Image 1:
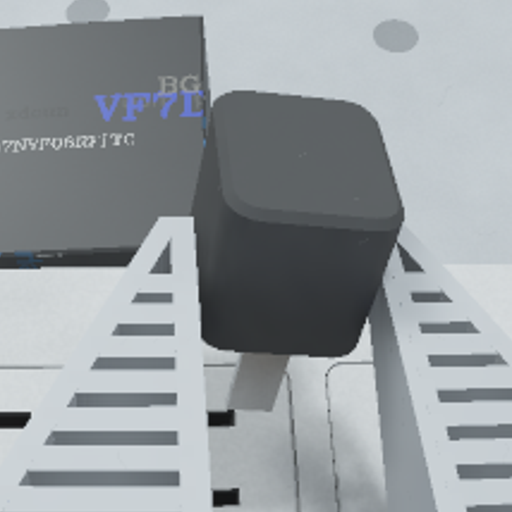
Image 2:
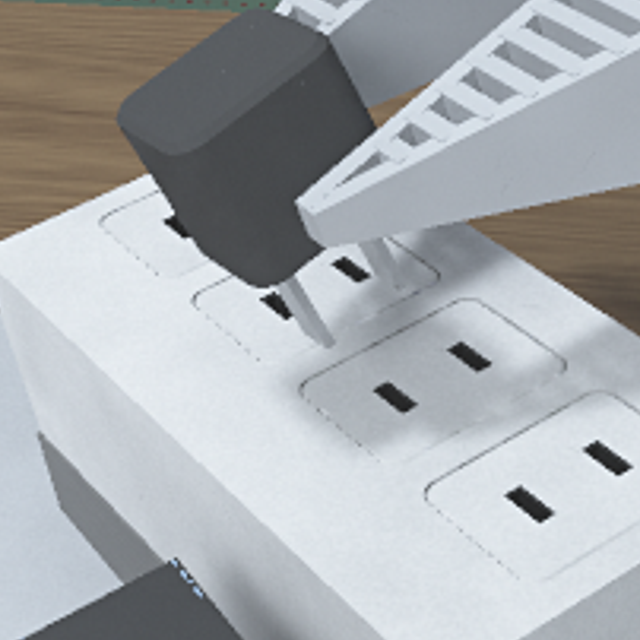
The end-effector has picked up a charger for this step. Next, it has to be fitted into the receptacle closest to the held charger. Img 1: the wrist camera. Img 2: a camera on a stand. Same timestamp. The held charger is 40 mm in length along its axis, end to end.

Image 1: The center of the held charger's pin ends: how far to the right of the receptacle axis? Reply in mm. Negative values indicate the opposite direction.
+2.5

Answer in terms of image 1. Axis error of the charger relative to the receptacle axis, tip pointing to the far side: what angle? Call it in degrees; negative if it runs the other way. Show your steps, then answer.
If it were straight, the charger would be seen about 27° from end-on
It's seen about 43° from end-on
Its back end leans 43 - 27 = 16° to the far side, so its tip points to the near side
Answer: -16

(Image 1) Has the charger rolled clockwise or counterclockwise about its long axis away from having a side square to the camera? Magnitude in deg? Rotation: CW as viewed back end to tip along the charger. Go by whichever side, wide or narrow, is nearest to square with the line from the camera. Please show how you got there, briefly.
Across its tip, its midline runs from (222, 371) to (266, 374)
Square to the camera, that would run from (222, 366) to (266, 379)
So it's rolled about 17° counterclockwise
Answer: Counterclockwise, 17 deg

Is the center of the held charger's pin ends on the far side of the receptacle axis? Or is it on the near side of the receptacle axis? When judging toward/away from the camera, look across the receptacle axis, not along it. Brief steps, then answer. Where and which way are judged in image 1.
Image 1: tip at (244, 373), receptacle at (211, 457)
Image 2: tip at (357, 310), receptacle at (432, 376)
Let g be the gap along the axis, d the offset away from image 1's camera, and s the offset to the right in image 1
s ≈ 2.5 mm
In image 1 it looks 12.4 mm out along the axis: 0.39 g + 0.92 d - 0.02 s = 12.4
In image 2 it looks 10.5 mm out along the axis: 0.8 g - 0.18 d + 0.58 s = 10.5
Solving: g = 13.1 mm, d = 8.0 mm
Answer: Far side

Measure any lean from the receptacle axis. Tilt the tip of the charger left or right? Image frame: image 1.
Right

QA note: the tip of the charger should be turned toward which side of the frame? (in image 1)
Right

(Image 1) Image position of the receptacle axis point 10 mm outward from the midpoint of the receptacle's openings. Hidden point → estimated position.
(216, 430)

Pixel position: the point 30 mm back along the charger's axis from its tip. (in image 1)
(290, 212)

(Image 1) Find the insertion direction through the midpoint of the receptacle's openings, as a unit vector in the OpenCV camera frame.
[0.01, 0.53, 0.85]

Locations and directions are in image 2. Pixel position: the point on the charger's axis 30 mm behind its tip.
(253, 135)

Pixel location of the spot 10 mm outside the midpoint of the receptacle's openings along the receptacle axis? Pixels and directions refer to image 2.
(422, 318)

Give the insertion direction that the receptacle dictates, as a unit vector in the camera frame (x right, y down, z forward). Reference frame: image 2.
[0.11, 0.77, 0.63]

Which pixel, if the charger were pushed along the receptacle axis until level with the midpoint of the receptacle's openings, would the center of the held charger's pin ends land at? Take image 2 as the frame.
(372, 387)

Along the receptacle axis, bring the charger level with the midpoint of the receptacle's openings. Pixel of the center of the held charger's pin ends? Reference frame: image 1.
(237, 412)

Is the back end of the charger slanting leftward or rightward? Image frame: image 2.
It slants leftward.

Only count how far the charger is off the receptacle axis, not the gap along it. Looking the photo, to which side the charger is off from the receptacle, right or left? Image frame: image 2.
Left

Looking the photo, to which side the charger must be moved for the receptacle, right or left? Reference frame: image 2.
Right
